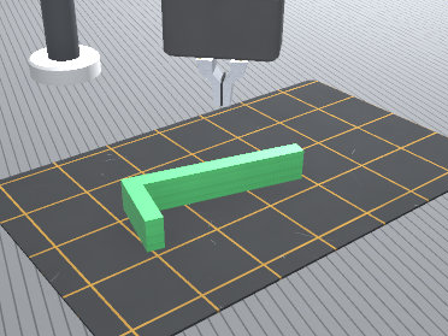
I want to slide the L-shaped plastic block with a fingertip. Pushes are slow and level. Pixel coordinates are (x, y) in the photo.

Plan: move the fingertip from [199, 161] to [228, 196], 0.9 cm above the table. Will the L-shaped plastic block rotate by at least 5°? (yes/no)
yes
